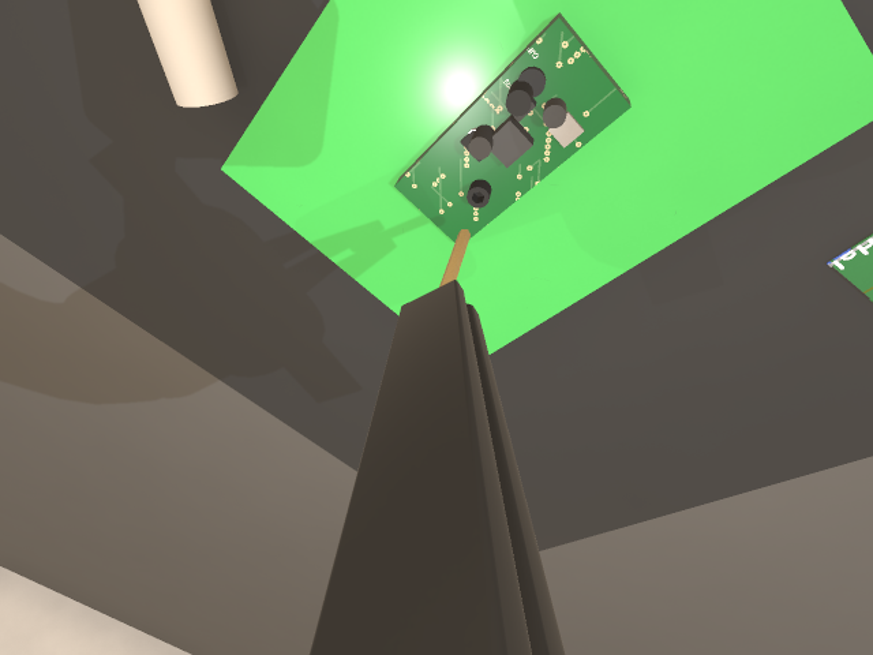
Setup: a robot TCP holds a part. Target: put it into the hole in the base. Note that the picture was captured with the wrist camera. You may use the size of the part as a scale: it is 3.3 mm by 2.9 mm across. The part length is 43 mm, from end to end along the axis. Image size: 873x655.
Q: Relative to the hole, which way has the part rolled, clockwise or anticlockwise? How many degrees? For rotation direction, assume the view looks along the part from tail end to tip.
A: Hard to tell from this view: probably between 23 deg clockwise and 6 deg anticlockwise. I'd look again from closer, or from another side.
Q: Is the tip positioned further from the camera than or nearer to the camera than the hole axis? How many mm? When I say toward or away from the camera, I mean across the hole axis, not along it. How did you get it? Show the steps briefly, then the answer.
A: Tip at (464, 233), hole at (478, 197)
Gap along the axis ≈ 11.2 mm
Pushed straight in, it lands at (471, 213)
Its miss has a component of 16.9 px further from the camera
Scale that way ≈ 3.27 px/mm
Offset = 16.9 / 3.27 = 5.2 mm
Answer: further, 5.2 mm
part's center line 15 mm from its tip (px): (454, 263)
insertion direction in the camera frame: [0.20, -0.64, 0.74]
